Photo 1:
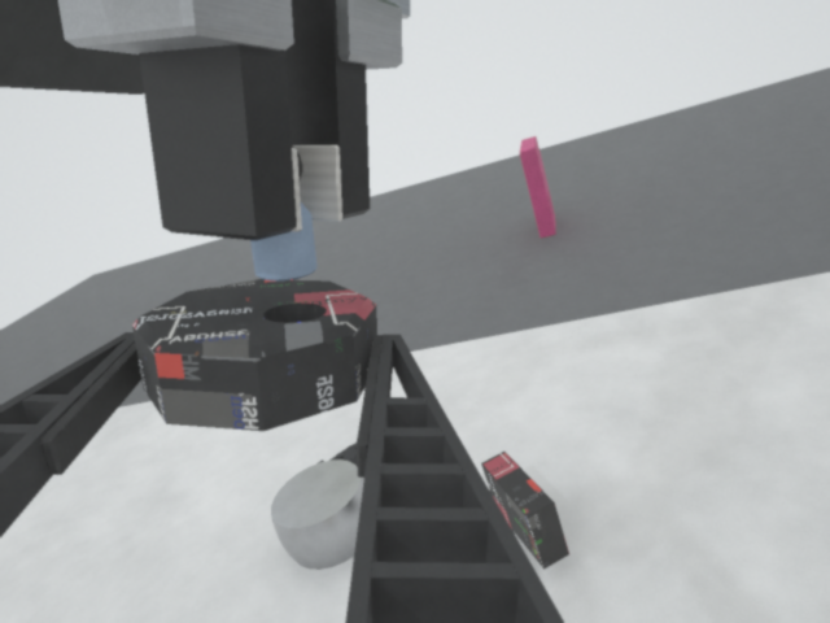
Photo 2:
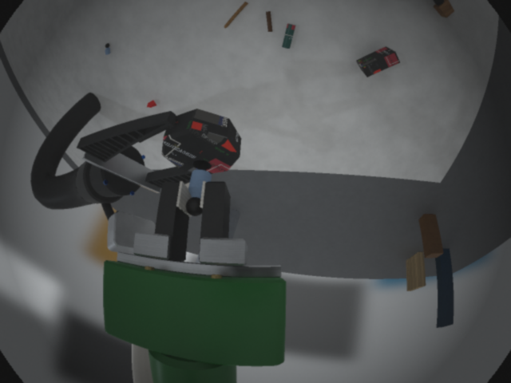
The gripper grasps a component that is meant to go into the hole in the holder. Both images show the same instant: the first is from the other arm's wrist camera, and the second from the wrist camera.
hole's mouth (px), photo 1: (295, 312)
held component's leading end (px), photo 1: (286, 272)
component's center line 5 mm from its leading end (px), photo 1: (283, 248)
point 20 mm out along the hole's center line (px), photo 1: (287, 214)
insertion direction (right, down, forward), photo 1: [0.02, 0.95, 0.31]
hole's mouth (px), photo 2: (202, 165)
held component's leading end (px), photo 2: (202, 173)
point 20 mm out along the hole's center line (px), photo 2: (197, 194)
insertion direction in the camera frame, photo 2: [0.02, -0.93, 0.37]
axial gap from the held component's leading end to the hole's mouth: 7.8 mm
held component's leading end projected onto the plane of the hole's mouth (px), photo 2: (203, 163)
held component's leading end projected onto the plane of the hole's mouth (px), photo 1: (289, 308)
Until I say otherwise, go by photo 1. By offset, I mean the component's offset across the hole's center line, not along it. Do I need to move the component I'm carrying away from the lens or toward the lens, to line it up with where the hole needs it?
I need to move it toward the lens.
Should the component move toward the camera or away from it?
toward
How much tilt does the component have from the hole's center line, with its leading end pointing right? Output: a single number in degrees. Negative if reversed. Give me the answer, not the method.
2.3
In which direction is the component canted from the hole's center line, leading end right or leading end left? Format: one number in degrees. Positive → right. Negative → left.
2.3
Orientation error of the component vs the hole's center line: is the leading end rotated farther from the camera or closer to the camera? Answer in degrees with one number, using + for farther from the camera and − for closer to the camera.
2.8
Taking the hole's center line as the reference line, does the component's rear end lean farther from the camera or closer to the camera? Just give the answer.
closer
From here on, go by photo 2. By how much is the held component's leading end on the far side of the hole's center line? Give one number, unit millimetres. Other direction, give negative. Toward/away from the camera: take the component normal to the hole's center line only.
-3.3
